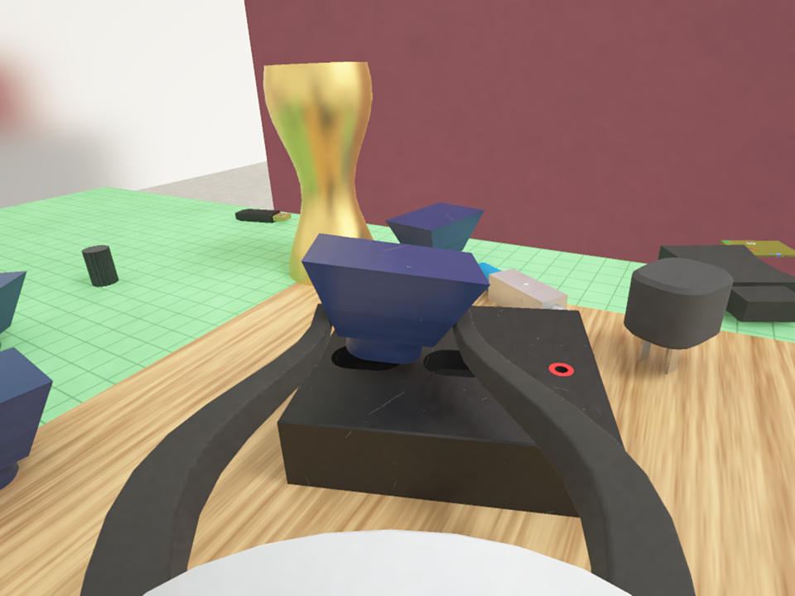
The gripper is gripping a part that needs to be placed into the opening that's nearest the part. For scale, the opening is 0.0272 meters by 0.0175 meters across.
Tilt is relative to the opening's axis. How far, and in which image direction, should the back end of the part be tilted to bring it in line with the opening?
10.1° to the left
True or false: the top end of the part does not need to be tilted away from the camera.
True
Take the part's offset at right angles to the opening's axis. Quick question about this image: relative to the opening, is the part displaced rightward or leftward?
It's displaced rightward.
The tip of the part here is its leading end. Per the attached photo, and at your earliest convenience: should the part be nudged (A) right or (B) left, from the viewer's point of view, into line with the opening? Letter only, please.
B
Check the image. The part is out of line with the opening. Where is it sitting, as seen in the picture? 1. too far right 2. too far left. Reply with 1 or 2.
1
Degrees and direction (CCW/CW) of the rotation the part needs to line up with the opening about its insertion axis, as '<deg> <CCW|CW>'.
10.6 CW
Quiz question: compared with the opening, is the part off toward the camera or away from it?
Toward it
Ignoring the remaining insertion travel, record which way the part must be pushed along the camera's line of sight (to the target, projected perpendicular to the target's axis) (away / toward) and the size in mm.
Away, 6.1 mm
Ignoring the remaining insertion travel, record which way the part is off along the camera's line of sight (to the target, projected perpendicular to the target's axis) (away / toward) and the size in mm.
Toward, 6.1 mm
